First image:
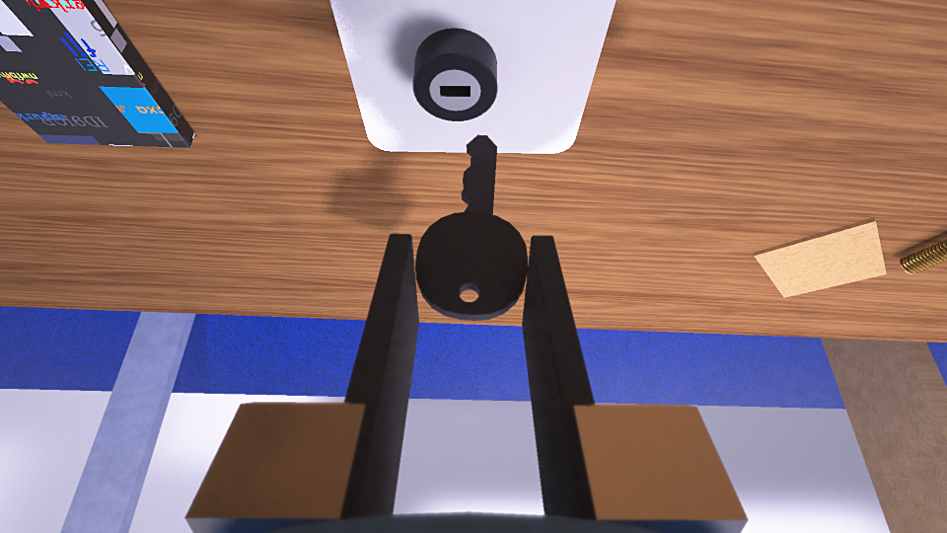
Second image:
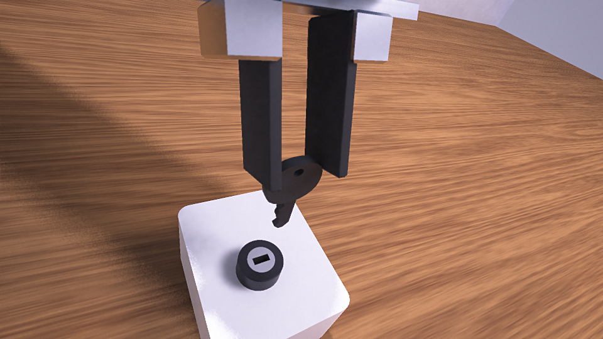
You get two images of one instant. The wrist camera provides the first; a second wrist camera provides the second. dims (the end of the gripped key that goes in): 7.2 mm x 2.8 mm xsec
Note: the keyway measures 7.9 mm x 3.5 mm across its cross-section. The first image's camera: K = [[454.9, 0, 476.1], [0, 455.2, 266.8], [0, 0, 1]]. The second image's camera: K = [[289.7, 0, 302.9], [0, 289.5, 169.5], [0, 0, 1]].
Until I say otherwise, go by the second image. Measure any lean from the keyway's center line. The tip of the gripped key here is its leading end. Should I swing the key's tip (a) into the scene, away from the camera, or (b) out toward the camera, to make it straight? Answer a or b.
b
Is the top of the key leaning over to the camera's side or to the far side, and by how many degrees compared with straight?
To the camera's side, 6 degrees.
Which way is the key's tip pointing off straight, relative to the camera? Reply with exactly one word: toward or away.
away
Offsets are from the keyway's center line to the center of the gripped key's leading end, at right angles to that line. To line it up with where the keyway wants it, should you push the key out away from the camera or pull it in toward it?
Pull in
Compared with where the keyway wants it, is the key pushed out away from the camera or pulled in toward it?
Pushed out
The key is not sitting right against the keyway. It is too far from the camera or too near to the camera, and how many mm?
Too far from the camera, by 7.3 mm.
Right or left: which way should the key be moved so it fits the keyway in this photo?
left
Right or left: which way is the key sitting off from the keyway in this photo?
right
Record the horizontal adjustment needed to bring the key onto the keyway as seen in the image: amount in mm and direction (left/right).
3.0 mm left
